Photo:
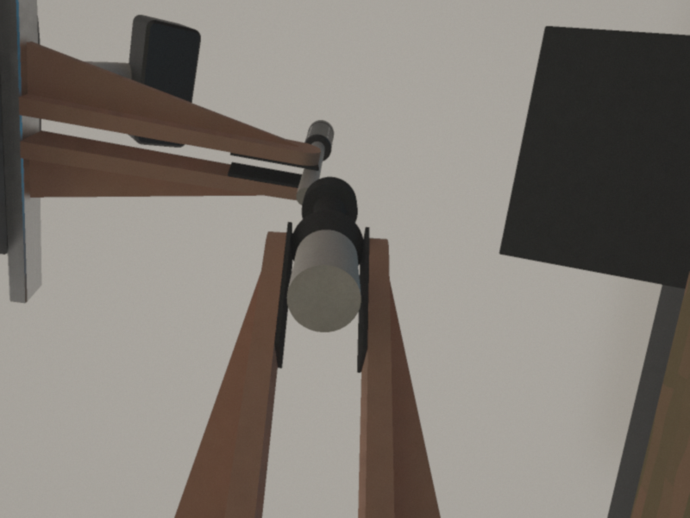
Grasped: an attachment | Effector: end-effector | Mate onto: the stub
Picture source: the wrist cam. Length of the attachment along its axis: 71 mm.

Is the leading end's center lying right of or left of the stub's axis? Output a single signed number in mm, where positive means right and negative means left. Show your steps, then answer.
Leading end at [330, 202], stub at [306, 197]
Gap along the axis ≈ 0.7 mm
Pushed straight on, it lands at [330, 202]
Its miss has a component of 24.7 px right
Scale that way ≈ 3.21 px/mm
Offset = 24.7 / 3.21 = 7.7 mm
Final answer: 7.7
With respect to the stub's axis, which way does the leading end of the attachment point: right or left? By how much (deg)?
0 deg
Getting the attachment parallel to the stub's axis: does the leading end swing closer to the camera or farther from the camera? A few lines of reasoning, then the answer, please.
Leading end at [330, 202]
50 mm back along its center line: [326, 259]
If it were straight, that would be at [322, 274]
The difference has a component of 14.4 px closer to the camera
At about 3.98 px/mm, that's 14.4 / 3.98 = 3.6 mm
Its tail end leans asin(3.6 / 50) = 4° that way, so its leading end points farther from the camera
Final answer: Closer
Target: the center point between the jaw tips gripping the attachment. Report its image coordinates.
[327, 241]
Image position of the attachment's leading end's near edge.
[334, 176]
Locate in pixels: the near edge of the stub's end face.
[307, 187]
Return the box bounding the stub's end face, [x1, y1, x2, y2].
[296, 187, 315, 206]
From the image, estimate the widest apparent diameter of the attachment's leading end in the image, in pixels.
53 px
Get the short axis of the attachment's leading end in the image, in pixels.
51 px
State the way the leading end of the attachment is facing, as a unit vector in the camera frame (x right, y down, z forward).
[-0.01, -0.35, 0.94]
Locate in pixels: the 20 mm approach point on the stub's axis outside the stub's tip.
[300, 219]
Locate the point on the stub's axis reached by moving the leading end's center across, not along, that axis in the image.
[305, 197]
